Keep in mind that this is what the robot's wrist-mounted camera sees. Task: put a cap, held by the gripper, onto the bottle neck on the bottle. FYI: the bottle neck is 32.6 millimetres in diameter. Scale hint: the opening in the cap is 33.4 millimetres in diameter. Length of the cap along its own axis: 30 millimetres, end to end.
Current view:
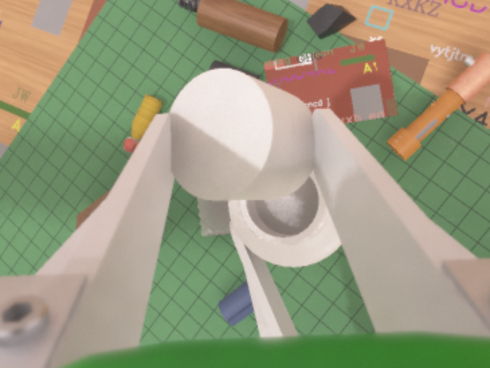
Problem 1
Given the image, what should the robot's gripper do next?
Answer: Swing the cap's tail end 18° to the right, pivoting on its leading end. Move the cap 1.0 mm to the right and 17.9 mm toward the bottom of the picture. Then slide it straight on.
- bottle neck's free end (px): (281,199)
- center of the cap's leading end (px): (268,144)
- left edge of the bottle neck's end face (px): (240,199)
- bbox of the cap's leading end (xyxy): [223, 90, 319, 199]
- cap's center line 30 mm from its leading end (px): (214,133)
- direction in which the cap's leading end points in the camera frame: [0.55, 0.13, 0.83]

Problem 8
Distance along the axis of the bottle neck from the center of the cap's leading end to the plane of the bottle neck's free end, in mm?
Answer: Can't tell exactly from nearly end-on: roughly 7 to 25 mm. A side view would settle it.
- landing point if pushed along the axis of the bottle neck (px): (277,150)
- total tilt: 18°
